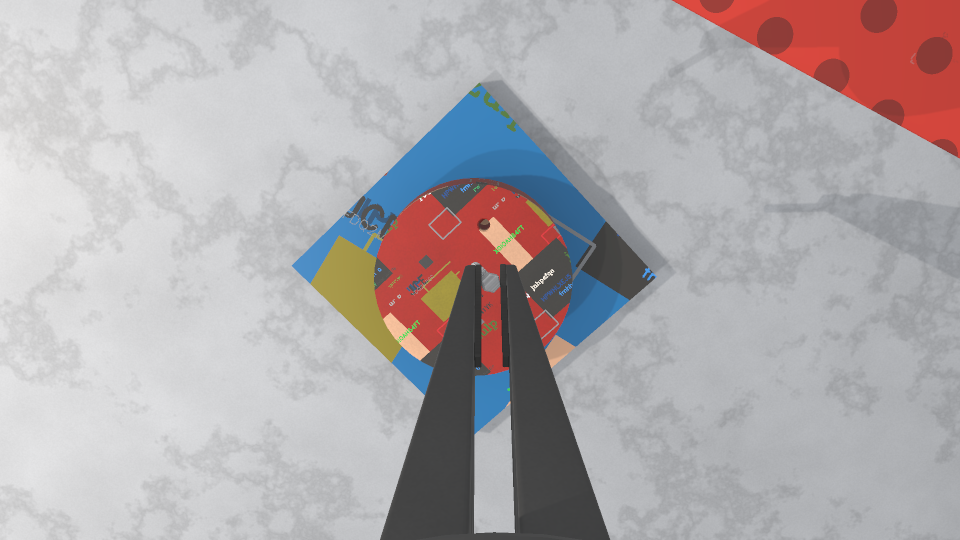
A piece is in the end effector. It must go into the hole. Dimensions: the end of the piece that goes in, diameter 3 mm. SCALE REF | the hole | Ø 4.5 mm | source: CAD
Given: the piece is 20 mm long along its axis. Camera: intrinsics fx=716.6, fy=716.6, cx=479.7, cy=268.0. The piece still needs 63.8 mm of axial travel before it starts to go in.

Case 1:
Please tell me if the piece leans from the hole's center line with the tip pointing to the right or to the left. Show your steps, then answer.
Tip at [475, 266]
20 mm back along its center line: [491, 283]
If it were straight, that would be at [473, 284]
The difference has a component of 17.7 px to the right
At about 3.78 px/mm, that's 17.7 / 3.78 = 4.7 mm
Its tail end leans asin(4.7 / 20) = 14° that way, so its tip points to the left
So: Left
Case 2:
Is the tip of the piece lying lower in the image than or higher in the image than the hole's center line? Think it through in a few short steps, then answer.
Tip at [475, 266], hole at [484, 224]
Gap along the axis ≈ 63.8 mm
Pushed straight in, it lands at [478, 227]
Its miss has a component of 2.6 px toward the bottom of the picture
Scale that way ≈ 2.61 px/mm
Offset = 2.6 / 2.61 = 1.0 mm
So: Lower
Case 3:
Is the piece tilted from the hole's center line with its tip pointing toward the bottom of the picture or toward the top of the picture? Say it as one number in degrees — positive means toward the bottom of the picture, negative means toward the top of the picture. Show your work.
Tip at [475, 266]
20 mm back along its center line: [491, 283]
If it were straight, that would be at [473, 284]
The difference has a component of 0.3 px toward the top of the picture
At about 3.65 px/mm, that's 0.3 / 3.65 = 0.1 mm
Its tail end leans asin(0.1 / 20) = 0° that way
So: 0
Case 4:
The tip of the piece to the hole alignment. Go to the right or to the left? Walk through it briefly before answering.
Tip at [475, 266], hole at [484, 224]
Gap along the axis ≈ 63.8 mm
Pushed straight in, it lands at [478, 227]
Its miss has a component of 6.2 px to the left
Scale that way ≈ 2.65 px/mm
Offset = 6.2 / 2.65 = 2.3 mm
So: Right
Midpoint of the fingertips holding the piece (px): [490, 269]
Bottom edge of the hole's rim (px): [484, 230]
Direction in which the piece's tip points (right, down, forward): [-0.22, -0.22, 0.95]
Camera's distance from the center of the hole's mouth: 27.1 cm
